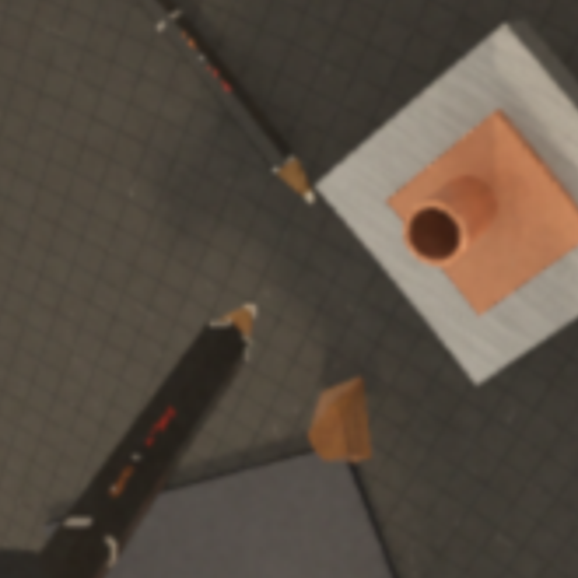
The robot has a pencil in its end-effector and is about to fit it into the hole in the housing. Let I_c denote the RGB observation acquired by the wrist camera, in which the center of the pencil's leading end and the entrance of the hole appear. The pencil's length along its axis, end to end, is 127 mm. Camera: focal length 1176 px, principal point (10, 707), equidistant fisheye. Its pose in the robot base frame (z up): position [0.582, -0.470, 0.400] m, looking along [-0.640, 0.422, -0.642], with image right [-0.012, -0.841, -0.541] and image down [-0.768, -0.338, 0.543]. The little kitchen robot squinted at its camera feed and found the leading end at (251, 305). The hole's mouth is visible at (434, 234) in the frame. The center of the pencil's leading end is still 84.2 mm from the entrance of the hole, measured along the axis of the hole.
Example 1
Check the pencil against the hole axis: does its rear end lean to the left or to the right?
right
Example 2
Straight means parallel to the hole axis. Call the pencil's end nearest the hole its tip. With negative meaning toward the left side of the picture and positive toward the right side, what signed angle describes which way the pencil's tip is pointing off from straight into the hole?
-5.1°
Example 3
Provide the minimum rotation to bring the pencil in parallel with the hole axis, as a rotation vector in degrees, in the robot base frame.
[-5, 10, 0]
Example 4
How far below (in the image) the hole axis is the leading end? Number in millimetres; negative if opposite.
-1.0
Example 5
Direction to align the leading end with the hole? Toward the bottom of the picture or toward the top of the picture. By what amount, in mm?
down, 1.0 mm
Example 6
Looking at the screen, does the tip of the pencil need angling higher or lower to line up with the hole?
Lower
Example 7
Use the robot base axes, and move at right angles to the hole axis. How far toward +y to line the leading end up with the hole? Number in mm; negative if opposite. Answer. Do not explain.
-14.7
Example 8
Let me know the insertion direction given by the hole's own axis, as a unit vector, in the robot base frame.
[0.00, 0.00, -1.00]
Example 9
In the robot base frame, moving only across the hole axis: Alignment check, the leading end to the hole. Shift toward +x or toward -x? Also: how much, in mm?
-x, 1.2 mm
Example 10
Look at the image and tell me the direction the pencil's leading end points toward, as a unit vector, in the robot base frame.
[0.17, 0.09, -0.98]
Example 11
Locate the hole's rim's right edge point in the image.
(460, 241)
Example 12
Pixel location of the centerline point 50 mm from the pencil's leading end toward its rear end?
(153, 447)
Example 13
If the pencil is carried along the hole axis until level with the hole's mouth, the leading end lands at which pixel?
(378, 216)
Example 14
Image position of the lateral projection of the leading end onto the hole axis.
(323, 329)
